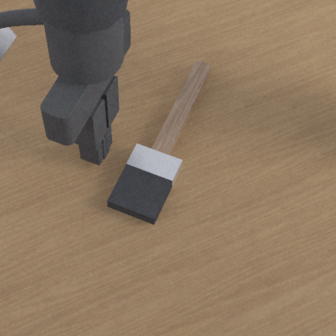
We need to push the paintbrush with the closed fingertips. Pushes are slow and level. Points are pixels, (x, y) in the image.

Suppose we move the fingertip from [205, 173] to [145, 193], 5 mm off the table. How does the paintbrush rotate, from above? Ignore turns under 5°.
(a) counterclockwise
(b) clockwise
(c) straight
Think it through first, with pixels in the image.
In the image, it goes mostly left.
The center of mass is at [161, 151].
The push's line passes below the center of mass.
Pushing left, below the center of mass, turns it clockwise.
Answer: b
